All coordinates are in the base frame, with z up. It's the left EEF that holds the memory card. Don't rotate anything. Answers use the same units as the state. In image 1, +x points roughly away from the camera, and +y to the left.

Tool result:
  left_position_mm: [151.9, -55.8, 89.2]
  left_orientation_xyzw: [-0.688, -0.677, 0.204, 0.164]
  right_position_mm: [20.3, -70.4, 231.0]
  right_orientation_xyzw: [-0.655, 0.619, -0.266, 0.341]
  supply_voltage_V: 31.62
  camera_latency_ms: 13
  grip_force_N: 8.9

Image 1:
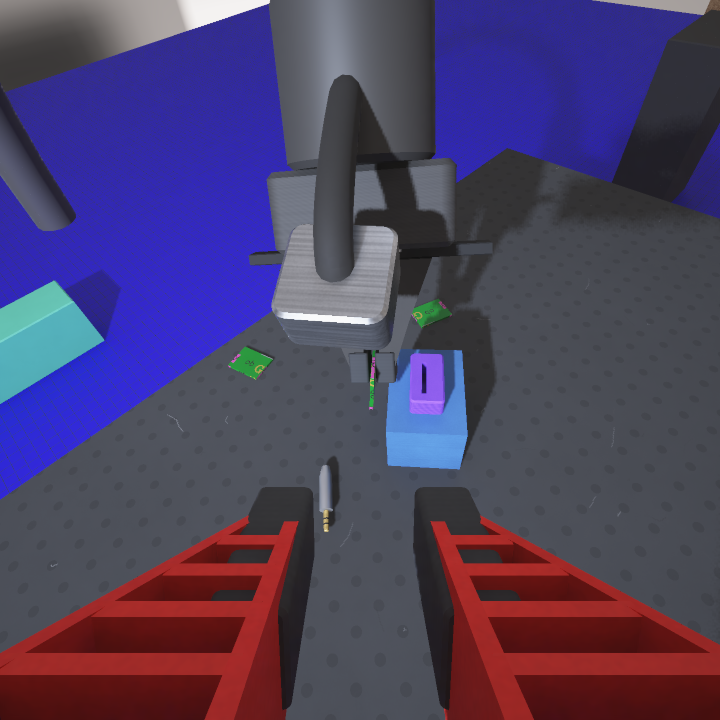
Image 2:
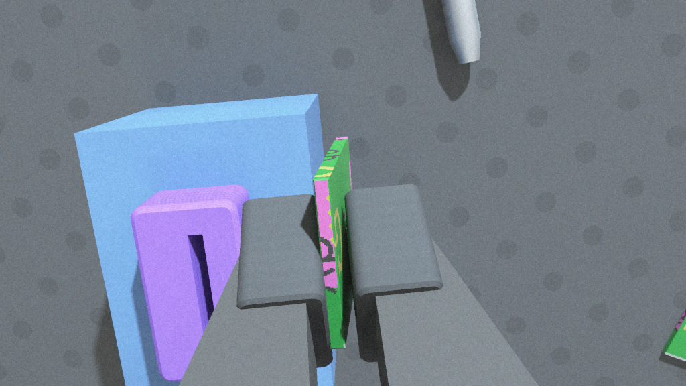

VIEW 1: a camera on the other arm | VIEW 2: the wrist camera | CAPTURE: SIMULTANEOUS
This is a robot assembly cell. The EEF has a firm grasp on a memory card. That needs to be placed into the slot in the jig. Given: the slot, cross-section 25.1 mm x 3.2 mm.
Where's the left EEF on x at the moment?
151.9
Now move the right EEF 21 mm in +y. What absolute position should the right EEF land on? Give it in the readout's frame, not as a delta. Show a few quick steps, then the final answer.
Now at [20.3, -70.4, 231.0]
Move by [0.0, 21.0, 0.0]
x: 20.3 + 0.0 = 20.3
y: -70.4 + 21.0 = -49.4
z: 231.0 + 0.0 = 231.0
So: [20.3, -49.4, 231.0]
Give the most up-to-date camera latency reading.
13 ms
